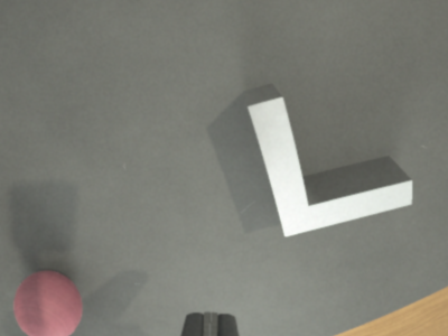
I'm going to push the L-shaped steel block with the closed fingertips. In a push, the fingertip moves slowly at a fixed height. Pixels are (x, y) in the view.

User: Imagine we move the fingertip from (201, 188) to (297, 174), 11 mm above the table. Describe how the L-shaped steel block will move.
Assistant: It slides along with almost no turn.
